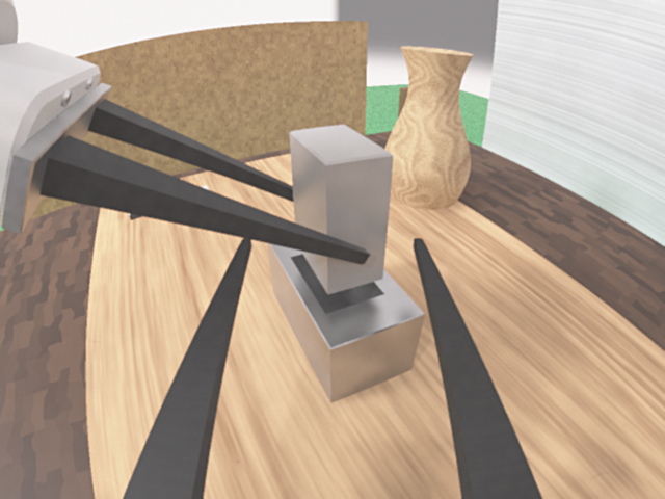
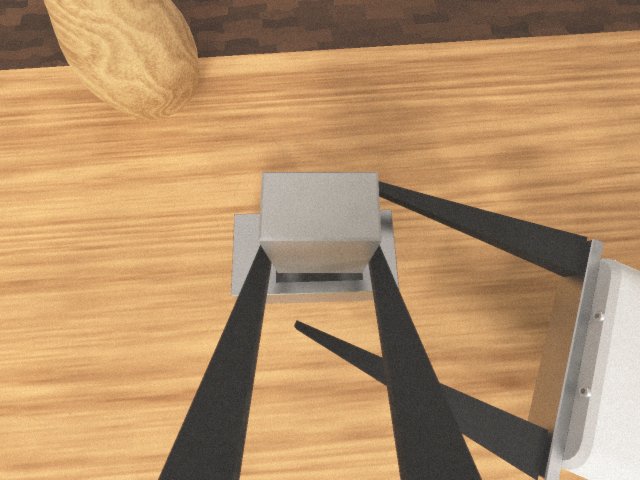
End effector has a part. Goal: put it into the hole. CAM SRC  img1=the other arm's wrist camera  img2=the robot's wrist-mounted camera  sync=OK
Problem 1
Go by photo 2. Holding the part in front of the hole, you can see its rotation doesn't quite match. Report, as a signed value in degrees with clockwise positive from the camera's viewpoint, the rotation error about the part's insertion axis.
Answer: +1.8 degrees
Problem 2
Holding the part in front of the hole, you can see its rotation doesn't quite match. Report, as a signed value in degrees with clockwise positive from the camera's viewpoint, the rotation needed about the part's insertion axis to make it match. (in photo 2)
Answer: -1.8 degrees
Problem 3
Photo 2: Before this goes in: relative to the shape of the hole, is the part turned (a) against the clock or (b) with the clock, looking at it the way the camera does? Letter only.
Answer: b
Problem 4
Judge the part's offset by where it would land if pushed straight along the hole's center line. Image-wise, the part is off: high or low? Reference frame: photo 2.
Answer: High
